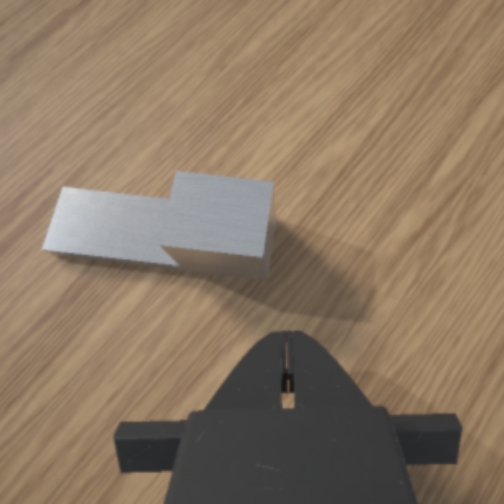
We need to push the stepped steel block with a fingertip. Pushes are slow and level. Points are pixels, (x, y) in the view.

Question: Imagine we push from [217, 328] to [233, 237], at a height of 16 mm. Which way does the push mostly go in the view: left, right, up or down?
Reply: up

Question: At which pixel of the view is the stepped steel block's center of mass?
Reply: [195, 229]

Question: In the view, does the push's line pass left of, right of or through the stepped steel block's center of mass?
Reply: Right of it

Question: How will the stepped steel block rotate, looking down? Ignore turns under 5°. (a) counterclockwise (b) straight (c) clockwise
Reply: a
